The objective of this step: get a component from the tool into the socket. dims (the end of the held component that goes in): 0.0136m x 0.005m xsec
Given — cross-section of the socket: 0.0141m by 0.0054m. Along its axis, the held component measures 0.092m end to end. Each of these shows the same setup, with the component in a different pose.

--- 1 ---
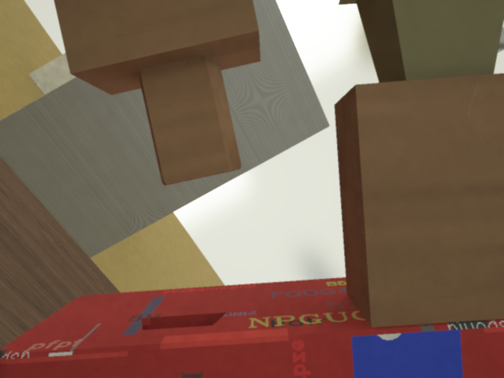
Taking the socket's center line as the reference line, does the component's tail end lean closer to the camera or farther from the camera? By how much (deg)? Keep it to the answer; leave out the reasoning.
farther, 2°
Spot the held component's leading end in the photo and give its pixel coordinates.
(199, 177)
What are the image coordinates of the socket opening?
(181, 321)

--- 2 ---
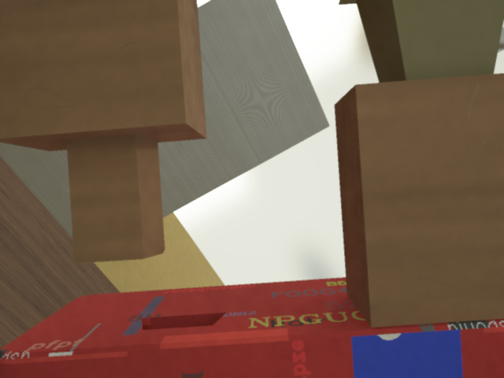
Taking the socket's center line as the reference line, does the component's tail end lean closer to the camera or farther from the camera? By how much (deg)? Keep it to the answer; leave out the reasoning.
farther, 2°
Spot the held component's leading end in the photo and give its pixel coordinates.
(115, 258)
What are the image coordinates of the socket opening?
(181, 321)

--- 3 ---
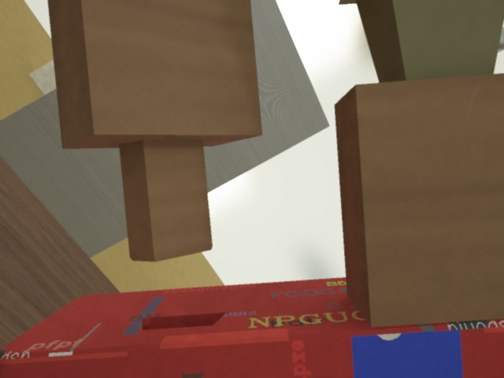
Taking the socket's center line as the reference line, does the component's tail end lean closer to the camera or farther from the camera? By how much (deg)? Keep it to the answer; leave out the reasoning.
farther, 1°
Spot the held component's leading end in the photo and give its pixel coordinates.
(177, 254)
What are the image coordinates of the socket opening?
(181, 321)

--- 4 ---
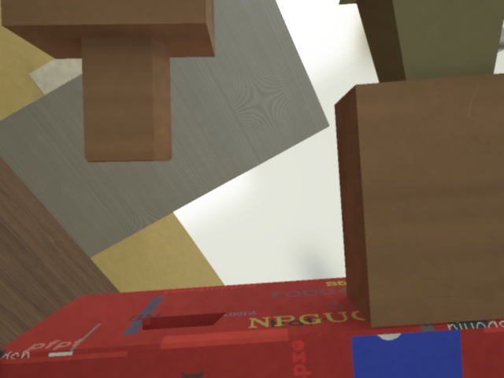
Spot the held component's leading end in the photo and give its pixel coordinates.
(124, 160)
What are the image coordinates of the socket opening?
(181, 321)

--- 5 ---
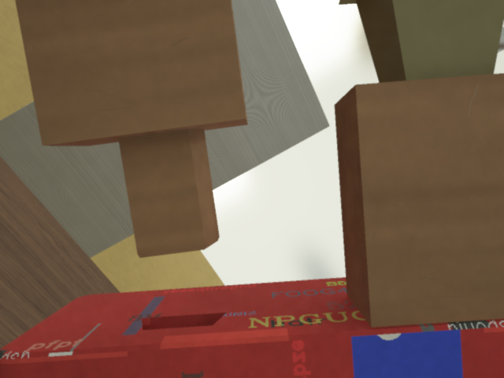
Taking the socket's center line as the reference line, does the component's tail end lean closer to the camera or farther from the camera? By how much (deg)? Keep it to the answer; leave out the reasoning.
closer, 4°
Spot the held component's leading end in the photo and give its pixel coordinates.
(175, 249)
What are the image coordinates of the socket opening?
(181, 321)

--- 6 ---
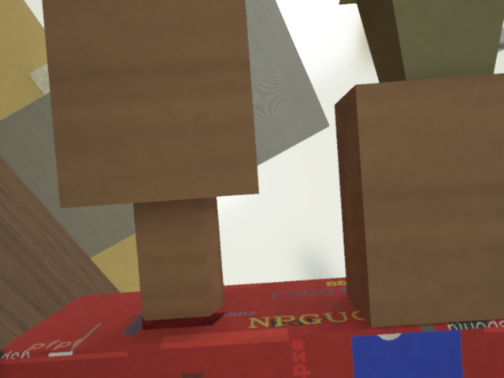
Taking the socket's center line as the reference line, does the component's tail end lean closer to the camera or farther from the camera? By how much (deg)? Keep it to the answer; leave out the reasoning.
0°
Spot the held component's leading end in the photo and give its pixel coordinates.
(180, 312)
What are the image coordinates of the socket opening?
(181, 321)

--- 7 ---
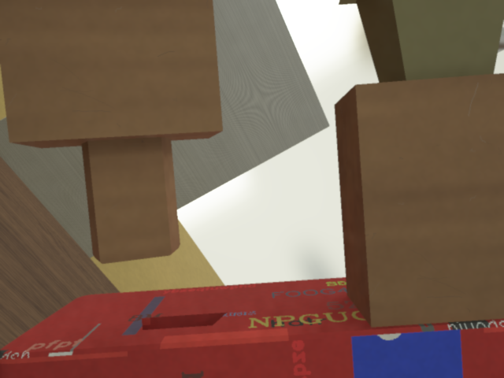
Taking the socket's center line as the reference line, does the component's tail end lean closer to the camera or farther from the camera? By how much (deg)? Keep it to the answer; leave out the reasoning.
closer, 2°
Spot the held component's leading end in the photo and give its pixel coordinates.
(137, 256)
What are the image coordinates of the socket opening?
(181, 321)

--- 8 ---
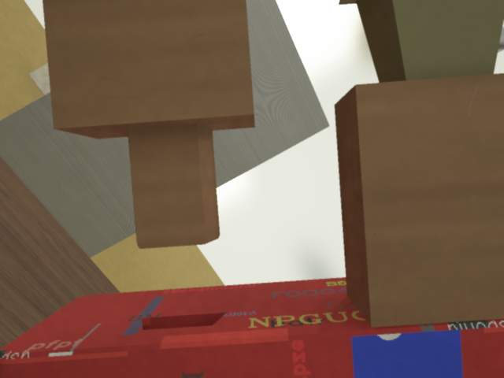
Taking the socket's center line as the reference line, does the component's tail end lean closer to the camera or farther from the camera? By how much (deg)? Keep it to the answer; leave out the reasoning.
0°
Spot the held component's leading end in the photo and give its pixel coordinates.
(175, 244)
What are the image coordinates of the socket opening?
(181, 321)
